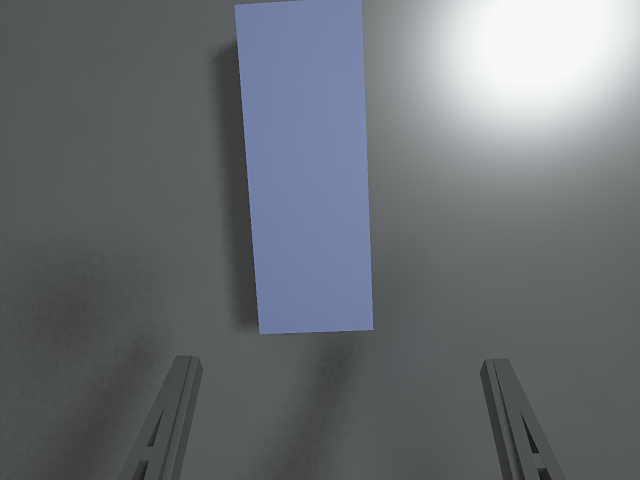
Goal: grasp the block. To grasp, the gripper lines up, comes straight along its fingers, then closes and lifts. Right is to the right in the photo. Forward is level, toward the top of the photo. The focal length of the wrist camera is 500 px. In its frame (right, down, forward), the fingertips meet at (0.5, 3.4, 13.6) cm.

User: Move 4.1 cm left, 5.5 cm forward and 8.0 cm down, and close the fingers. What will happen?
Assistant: A finger hits the block on the way in.
